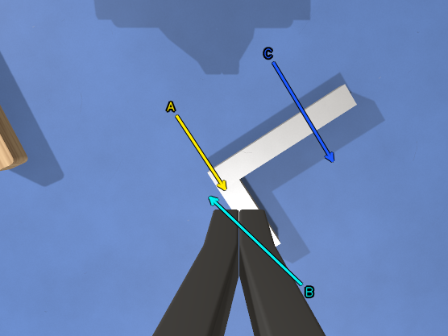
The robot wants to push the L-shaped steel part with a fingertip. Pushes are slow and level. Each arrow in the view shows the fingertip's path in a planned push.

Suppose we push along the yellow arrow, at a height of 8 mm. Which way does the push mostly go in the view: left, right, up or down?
down

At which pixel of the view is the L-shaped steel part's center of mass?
[269, 164]

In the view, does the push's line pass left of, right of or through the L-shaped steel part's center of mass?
Left of it

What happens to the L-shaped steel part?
It slides, and turns counterclockwise by about 20° (seen from above).
